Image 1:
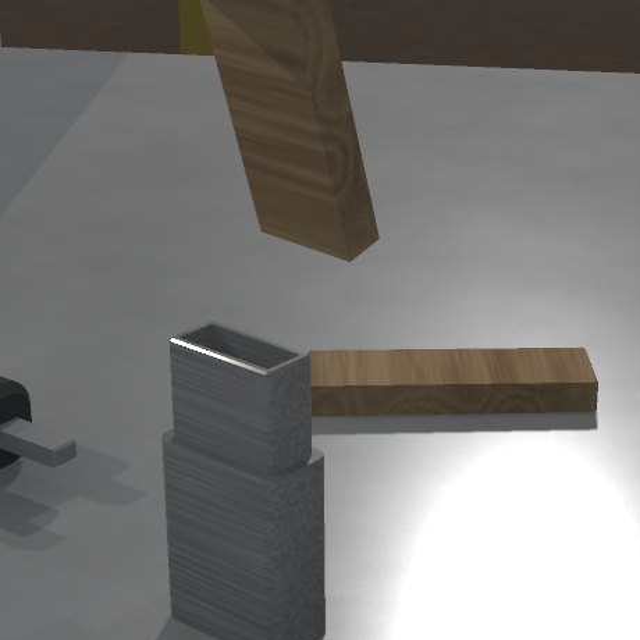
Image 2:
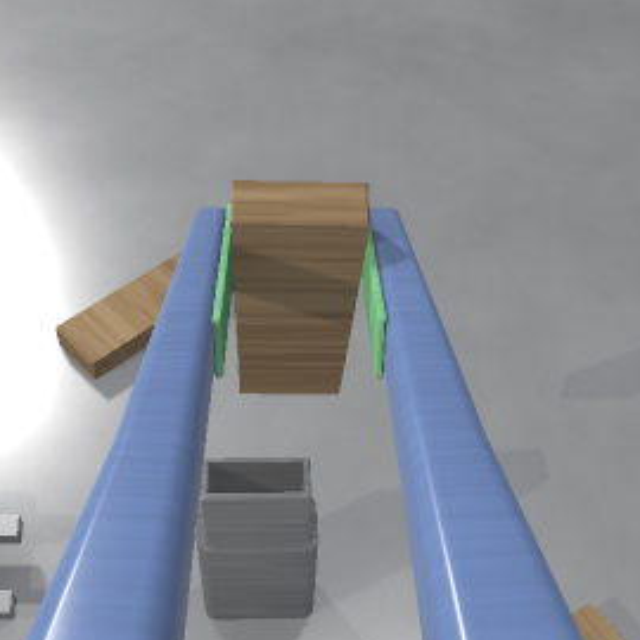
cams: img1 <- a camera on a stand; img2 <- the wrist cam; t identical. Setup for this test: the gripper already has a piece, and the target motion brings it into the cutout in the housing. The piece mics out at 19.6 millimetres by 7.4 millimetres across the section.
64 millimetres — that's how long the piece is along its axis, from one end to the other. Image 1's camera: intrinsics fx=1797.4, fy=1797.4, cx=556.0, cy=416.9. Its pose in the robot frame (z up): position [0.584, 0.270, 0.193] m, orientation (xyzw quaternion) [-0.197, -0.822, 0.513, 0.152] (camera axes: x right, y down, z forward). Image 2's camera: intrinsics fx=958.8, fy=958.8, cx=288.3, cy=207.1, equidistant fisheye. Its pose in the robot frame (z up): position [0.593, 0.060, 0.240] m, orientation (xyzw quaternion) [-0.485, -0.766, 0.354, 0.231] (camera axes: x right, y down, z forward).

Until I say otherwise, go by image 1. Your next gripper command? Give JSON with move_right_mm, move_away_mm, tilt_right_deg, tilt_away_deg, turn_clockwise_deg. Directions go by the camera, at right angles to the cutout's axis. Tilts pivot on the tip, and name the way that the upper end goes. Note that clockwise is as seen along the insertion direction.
{"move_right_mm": -13.4, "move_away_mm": -4.0, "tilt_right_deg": 11, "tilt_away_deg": 13, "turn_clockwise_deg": -2}
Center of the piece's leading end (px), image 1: (320,236)
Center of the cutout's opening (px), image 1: (239,346)
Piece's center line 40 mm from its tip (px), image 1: (266,14)
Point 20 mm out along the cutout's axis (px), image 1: (235,230)
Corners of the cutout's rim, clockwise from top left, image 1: (178,337), (212,323), (300,354), (268,369)
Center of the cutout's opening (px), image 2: (255,477)
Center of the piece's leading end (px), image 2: (289,378)
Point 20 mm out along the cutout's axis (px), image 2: (254,418)
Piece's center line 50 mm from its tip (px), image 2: (297,251)
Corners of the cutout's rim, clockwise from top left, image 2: (207,462), (303,461), (305,492), (206,493)
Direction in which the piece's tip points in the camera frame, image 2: [-0.02, 0.55, 0.84]
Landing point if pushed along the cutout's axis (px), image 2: (288,430)
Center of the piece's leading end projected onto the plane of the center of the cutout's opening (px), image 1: (321,335)
